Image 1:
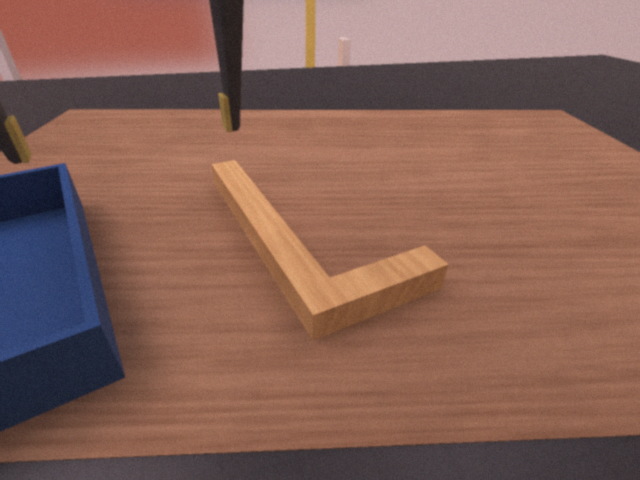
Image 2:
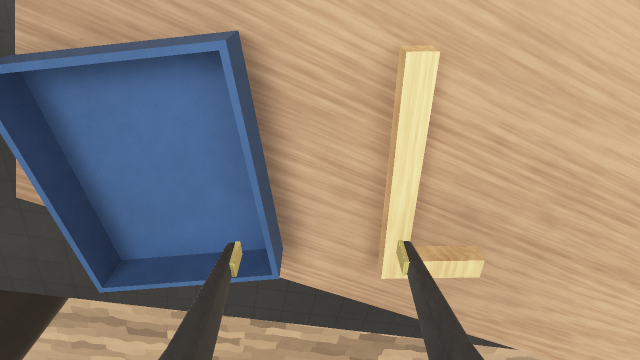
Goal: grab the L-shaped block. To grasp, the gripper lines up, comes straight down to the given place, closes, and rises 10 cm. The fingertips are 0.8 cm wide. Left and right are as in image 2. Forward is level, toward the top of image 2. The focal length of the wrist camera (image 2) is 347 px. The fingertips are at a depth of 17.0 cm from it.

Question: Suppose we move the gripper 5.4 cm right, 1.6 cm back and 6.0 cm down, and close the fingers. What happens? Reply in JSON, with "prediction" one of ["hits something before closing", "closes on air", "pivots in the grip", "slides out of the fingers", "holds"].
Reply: {"prediction": "holds"}
